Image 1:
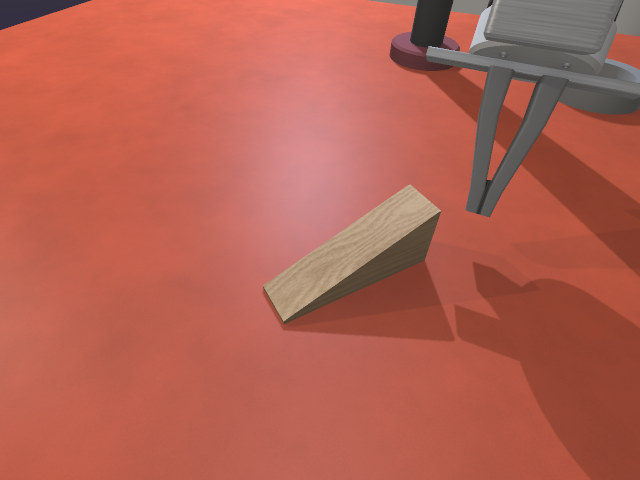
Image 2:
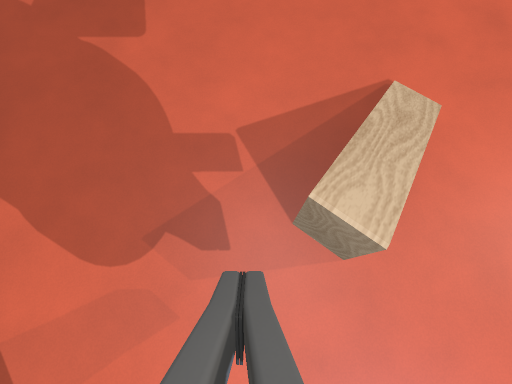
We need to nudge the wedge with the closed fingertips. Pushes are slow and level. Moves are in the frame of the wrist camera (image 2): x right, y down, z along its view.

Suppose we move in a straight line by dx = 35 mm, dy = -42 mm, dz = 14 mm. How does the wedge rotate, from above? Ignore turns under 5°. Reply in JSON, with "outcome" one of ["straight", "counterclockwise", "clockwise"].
{"outcome": "clockwise"}
